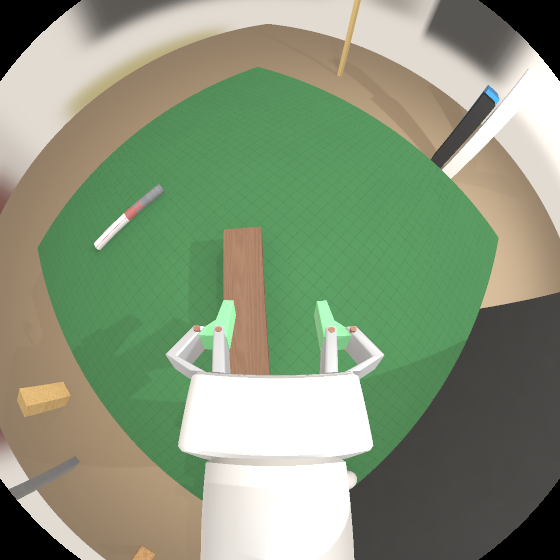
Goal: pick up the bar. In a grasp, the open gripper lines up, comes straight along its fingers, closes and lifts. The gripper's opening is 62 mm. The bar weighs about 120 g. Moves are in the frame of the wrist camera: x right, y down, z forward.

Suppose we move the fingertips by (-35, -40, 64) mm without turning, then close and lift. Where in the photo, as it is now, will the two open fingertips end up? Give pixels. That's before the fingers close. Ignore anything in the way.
(215, 262) and (272, 262)

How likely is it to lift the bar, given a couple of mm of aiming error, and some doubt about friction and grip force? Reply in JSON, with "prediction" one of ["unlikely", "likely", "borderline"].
{"prediction": "likely"}
